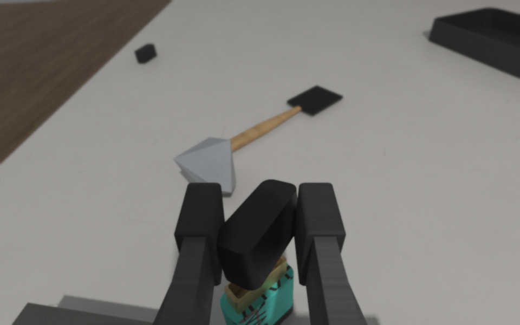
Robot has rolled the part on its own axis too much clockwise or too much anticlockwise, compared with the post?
anticlockwise
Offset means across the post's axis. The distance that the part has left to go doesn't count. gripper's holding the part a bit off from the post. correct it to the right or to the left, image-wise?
to the left
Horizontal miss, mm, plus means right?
4 mm
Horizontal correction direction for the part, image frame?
left
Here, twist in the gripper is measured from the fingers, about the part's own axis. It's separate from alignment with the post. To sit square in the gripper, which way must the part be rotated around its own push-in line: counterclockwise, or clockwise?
It must be rotated counterclockwise, by 32 degrees.
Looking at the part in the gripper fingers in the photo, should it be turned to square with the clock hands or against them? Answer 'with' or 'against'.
against
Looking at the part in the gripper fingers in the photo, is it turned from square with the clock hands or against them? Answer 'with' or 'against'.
with
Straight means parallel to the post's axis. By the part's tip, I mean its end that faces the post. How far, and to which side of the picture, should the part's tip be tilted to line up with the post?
5° to the left
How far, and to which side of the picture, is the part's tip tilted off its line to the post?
5° to the right
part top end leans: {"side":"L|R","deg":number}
{"side":"L","deg":5}
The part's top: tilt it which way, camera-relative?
Toward the camera.
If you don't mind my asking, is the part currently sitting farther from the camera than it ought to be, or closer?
closer
